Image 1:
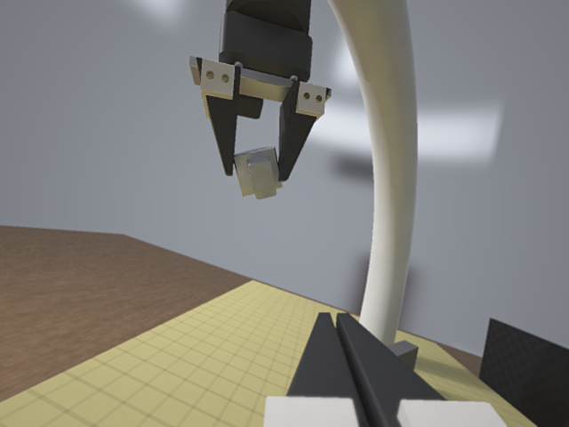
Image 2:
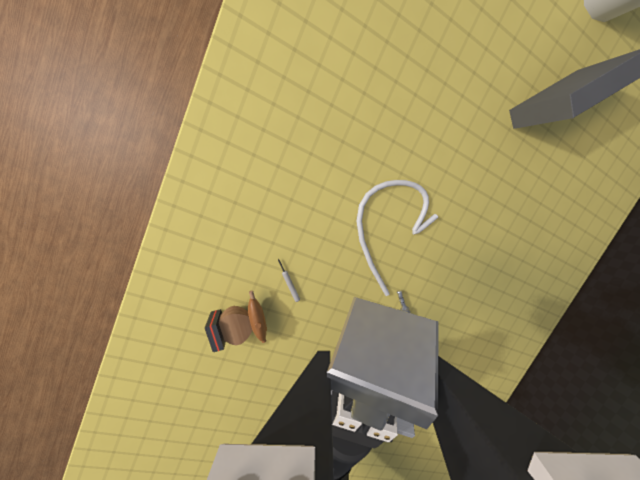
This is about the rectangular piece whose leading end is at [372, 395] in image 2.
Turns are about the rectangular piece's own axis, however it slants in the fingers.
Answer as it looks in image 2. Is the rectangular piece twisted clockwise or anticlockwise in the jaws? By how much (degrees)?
20 degrees clockwise

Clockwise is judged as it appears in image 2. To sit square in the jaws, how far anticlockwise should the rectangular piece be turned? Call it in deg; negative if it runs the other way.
20

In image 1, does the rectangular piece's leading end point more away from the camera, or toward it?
Toward
